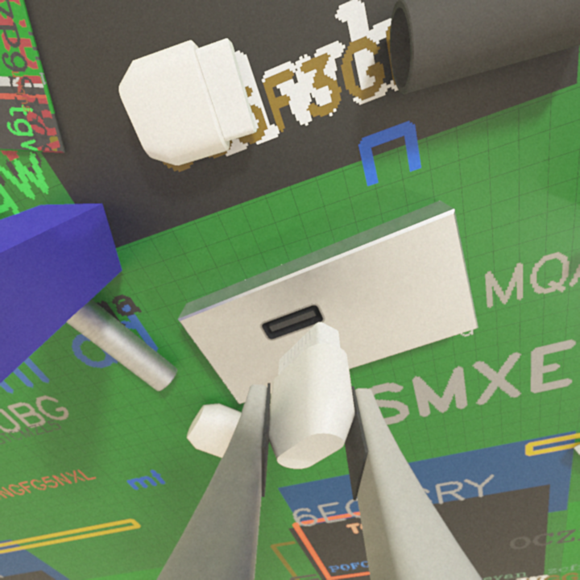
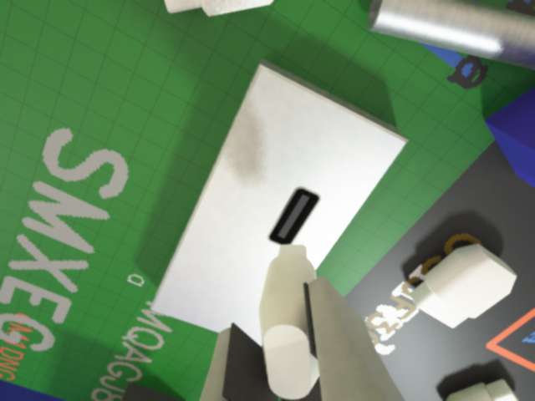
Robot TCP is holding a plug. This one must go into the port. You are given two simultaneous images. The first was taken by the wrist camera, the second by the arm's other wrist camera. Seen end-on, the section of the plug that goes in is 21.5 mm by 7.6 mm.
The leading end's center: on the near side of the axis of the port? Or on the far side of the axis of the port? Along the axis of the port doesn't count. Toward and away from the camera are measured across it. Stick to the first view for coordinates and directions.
Near side
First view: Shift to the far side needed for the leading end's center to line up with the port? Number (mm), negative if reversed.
4.9
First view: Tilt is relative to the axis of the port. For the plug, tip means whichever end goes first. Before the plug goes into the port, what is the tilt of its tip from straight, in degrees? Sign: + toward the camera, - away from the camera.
+11°
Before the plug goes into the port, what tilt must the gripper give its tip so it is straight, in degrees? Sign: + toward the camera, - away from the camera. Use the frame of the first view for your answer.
-11°
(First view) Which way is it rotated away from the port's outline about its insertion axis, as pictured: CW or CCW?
CCW
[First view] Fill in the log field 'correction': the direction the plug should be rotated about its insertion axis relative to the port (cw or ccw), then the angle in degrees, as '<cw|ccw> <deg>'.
cw 32
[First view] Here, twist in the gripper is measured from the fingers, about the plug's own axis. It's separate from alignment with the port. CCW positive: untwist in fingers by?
+31°
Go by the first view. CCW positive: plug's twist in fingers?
-31°
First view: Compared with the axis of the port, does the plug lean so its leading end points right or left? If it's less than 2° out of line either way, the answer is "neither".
neither
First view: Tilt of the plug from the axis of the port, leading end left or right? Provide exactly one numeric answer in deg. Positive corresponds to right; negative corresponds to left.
1
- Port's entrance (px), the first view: (292, 322)
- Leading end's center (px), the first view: (307, 347)
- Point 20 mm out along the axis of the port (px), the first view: (292, 359)
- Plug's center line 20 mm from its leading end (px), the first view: (308, 407)
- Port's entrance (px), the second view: (293, 218)
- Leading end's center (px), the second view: (295, 278)
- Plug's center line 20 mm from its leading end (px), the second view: (291, 326)
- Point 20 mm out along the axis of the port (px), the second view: (296, 258)
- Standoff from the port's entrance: 20.5 mm
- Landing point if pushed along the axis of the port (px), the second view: (292, 236)
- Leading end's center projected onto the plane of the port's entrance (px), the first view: (305, 310)
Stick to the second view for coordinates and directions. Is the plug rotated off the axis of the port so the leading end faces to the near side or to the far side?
Far side
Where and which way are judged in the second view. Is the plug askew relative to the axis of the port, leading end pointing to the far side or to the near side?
Far side
